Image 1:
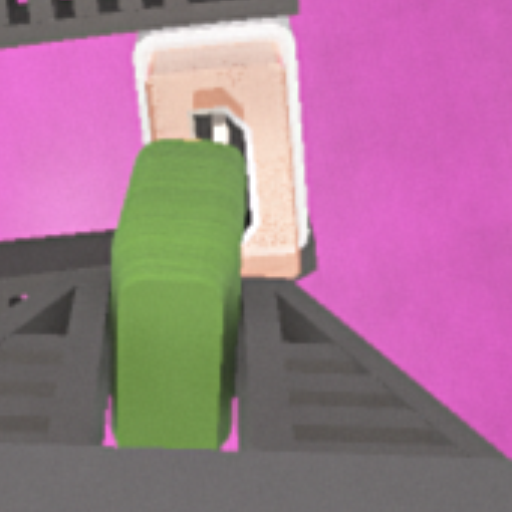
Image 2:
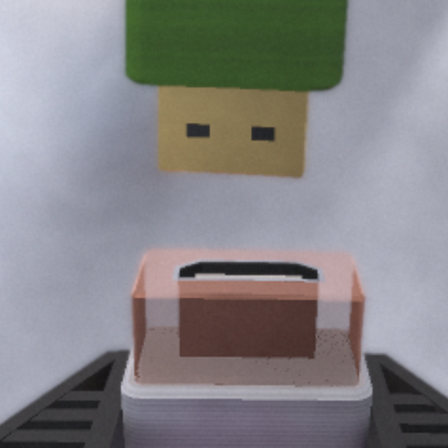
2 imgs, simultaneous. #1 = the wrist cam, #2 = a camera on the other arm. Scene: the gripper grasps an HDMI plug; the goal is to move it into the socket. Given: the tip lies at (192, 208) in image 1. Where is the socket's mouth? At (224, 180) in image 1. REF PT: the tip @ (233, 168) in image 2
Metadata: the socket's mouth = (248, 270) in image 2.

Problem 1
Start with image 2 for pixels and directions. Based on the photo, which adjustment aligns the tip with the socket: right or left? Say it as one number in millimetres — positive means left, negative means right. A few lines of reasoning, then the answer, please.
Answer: Tip at (233, 168), socket at (248, 270)
Gap along the axis ≈ 11.8 mm
Pushed straight in, it lands at (231, 280)
Its miss has a component of 16.9 px left
Scale that way ≈ 9.62 px/mm
Offset = 16.9 / 9.62 = 1.8 mm
Answer: -1.8
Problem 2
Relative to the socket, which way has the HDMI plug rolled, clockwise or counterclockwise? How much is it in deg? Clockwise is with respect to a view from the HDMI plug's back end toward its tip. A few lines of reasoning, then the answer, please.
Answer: Across its tip, its midline runs from (163, 165) to (305, 172)
Matched to the socket, that would run from (162, 168) to (305, 169)
So it's rolled about 8° clockwise
Answer: Clockwise, 8°
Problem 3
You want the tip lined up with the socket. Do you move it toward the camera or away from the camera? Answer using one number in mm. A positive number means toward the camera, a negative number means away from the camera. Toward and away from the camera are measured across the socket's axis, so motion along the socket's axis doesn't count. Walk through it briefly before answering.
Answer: Image 2: tip at (233, 168), socket at (248, 270)
Image 1: tip at (192, 208), socket at (224, 180)
Let g be the gap along the axis, d the offset away from image 2's camera, and s the offset to the right in image 2
s ≈ -1.8 mm
In image 2 it looks 10.0 mm out along the axis: 0.94 g + 0.35 d = 10.0
In image 1 it looks -3.1 mm across the axis (right is positive): 1.0 d + 0.06 s = -3.1
Solving: g = 11.8 mm, d = -3.0 mm
Answer: -3.0
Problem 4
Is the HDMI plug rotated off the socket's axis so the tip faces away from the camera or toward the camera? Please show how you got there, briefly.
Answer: Tip at (233, 168)
10 mm back along its center line: (235, 68)
If it were straight, that would be at (236, 67)
The difference has a component of 0.7 px toward the camera
At about 1.43 px/mm, that's 0.7 / 1.43 = 0.5 mm
Its back end leans asin(0.5 / 10) = 3° that way, so its tip points away from the camera
Answer: Away
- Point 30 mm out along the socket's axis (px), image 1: (230, 302)
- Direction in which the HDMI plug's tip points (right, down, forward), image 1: [0.01, -0.52, 0.85]
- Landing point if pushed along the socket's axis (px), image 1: (193, 167)
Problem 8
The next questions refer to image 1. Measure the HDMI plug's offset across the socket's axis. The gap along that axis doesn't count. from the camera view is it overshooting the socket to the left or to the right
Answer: to the left
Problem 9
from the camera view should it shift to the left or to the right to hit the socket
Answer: to the right
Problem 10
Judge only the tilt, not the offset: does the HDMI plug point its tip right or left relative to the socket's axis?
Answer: Right
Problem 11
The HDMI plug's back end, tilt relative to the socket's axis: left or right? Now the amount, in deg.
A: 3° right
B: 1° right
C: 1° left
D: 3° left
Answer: D
